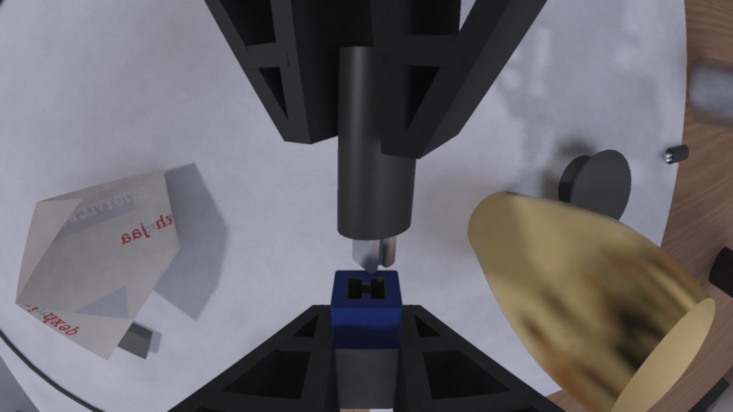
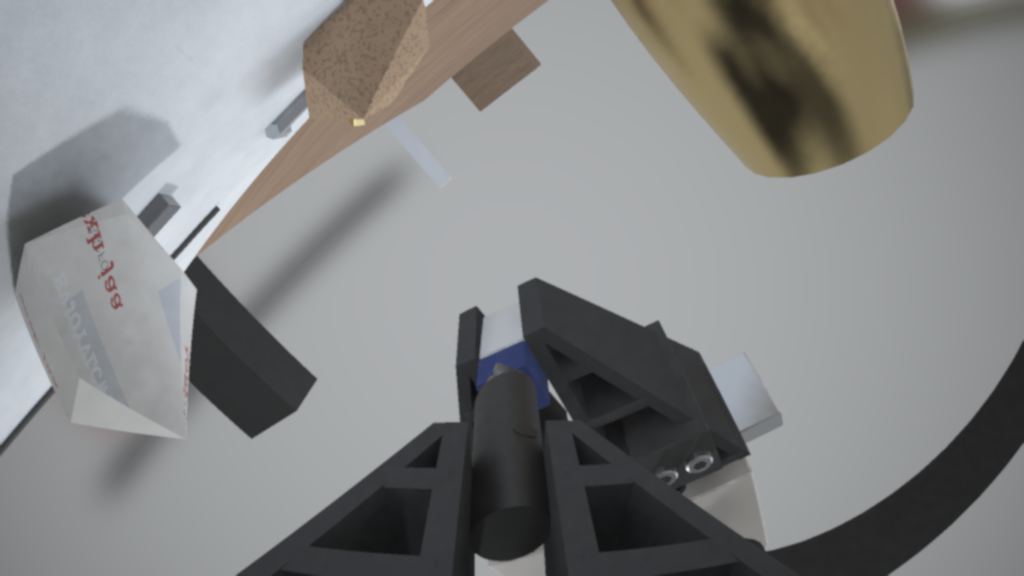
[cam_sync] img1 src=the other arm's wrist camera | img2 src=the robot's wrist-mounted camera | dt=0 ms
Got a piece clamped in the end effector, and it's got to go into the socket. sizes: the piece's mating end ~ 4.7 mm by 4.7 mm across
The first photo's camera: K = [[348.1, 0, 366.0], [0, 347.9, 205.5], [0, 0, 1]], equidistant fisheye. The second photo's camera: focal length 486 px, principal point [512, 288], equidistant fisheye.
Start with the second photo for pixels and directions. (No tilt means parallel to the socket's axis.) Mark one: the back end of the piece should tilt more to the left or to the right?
left
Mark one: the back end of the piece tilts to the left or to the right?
right
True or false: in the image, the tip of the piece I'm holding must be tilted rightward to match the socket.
True
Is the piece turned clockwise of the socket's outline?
No.
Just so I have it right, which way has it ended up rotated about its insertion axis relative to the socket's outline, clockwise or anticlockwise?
Anticlockwise
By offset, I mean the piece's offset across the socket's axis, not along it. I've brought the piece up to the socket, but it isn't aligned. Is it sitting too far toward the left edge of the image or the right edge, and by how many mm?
The left edge, 1.6 mm
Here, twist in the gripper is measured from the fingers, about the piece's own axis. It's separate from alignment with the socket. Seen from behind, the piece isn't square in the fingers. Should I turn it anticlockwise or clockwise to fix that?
anticlockwise
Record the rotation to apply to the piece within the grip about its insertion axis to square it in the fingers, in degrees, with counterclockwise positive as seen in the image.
+25°
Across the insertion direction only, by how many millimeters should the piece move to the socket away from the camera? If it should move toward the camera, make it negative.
+5.1 mm
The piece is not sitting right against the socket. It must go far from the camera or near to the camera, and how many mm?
Far from the camera, by 5.1 mm.
